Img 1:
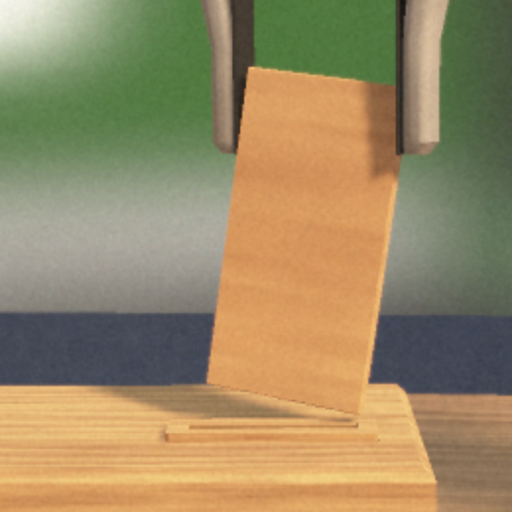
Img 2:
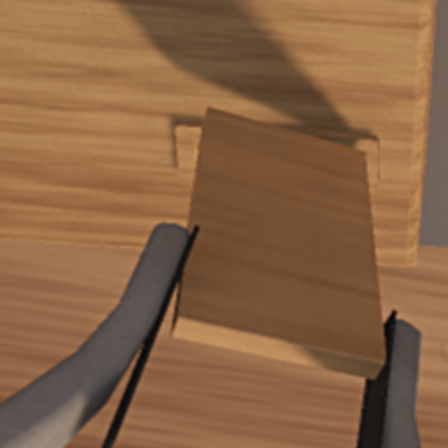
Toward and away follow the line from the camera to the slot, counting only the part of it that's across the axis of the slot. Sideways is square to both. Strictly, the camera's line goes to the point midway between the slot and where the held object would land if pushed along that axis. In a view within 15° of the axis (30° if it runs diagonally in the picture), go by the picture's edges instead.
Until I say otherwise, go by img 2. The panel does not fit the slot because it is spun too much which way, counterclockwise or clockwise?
clockwise
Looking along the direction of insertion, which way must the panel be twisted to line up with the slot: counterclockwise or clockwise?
counterclockwise
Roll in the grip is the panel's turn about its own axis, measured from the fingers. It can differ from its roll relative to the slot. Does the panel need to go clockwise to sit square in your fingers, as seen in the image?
Yes
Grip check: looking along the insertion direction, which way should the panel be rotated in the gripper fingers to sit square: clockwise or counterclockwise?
Clockwise
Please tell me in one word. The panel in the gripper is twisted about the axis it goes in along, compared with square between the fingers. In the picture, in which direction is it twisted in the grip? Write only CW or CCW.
CCW
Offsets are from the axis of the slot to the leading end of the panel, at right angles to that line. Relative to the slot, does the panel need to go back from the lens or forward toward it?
Back from the lens, 7.1 mm.
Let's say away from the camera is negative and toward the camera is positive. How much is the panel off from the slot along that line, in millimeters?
+7.1 mm
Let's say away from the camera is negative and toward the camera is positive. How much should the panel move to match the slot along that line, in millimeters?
-7.1 mm
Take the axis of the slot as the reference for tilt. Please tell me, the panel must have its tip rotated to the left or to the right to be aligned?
To the right.
